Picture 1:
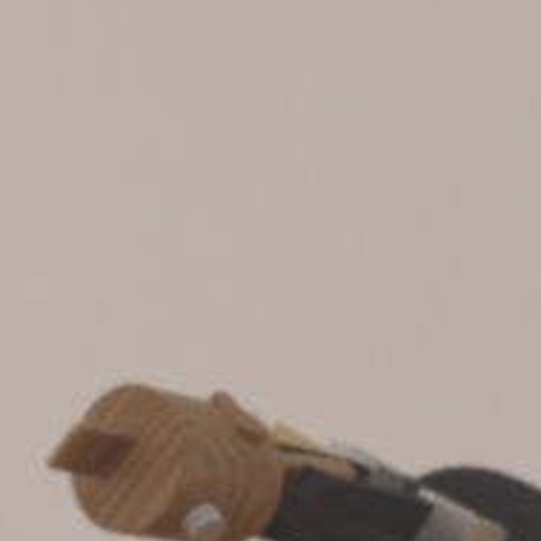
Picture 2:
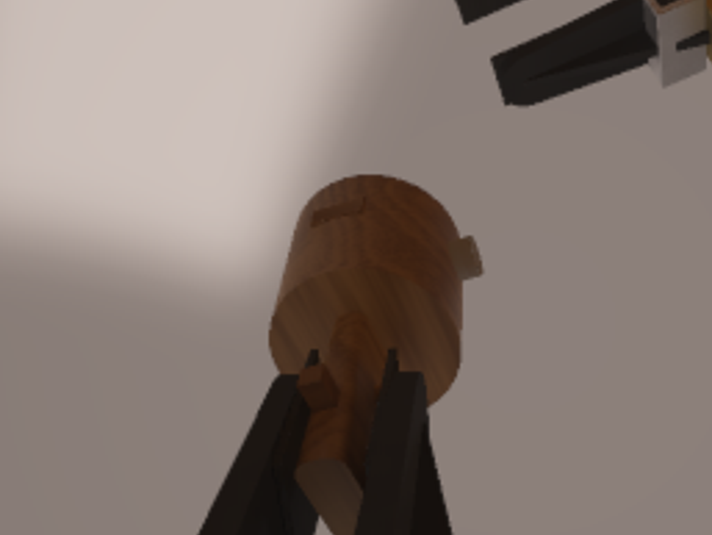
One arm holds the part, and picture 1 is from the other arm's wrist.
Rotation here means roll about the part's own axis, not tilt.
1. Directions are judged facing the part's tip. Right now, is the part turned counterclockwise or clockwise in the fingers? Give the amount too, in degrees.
15.6° clockwise
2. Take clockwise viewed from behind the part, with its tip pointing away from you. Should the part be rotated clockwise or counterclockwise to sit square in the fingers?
Clockwise
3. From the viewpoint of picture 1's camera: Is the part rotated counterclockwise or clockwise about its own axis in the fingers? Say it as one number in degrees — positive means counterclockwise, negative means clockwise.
-15.6
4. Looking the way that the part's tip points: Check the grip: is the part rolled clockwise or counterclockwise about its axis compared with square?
Counterclockwise
